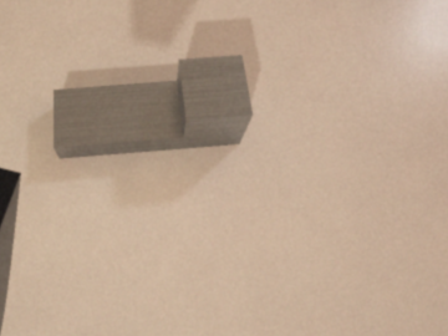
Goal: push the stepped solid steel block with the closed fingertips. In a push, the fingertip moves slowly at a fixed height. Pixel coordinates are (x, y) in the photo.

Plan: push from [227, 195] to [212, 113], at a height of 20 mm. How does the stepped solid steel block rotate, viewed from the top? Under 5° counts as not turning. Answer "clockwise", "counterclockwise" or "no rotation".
counterclockwise

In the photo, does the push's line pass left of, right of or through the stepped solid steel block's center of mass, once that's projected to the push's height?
Right of it

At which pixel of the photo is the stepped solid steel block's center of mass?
[165, 111]
